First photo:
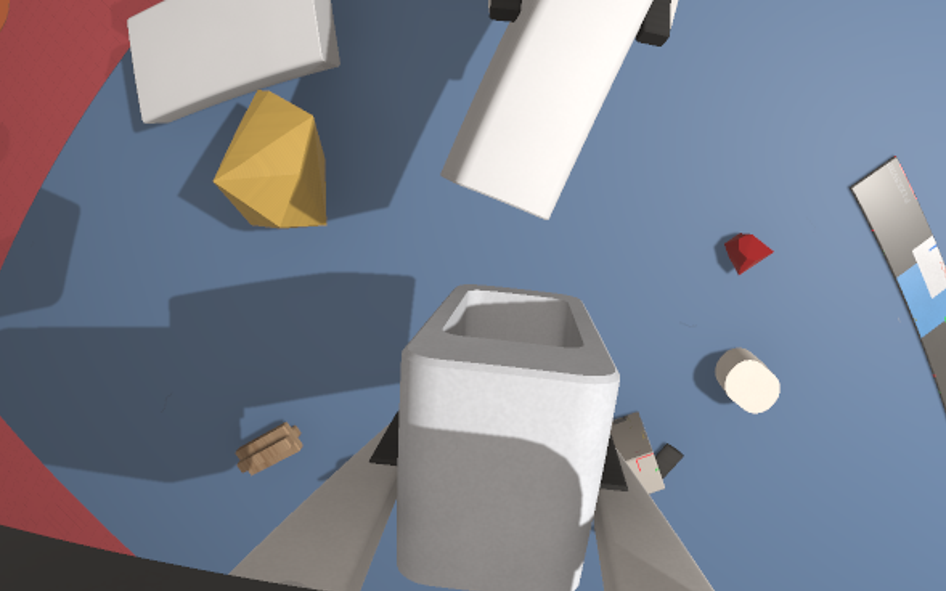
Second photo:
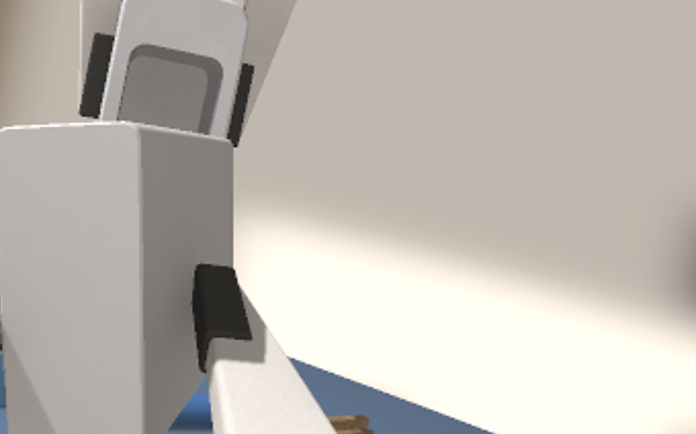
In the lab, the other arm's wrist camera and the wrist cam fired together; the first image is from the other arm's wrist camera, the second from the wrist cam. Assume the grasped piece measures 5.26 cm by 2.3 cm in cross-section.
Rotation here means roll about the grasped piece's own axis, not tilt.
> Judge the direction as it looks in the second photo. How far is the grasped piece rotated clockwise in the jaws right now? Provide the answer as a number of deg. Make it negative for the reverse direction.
-8
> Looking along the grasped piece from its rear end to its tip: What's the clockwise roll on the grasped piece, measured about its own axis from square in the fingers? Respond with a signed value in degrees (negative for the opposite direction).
-8
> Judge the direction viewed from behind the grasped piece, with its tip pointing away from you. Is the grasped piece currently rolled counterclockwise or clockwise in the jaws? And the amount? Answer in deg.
counterclockwise, 8°
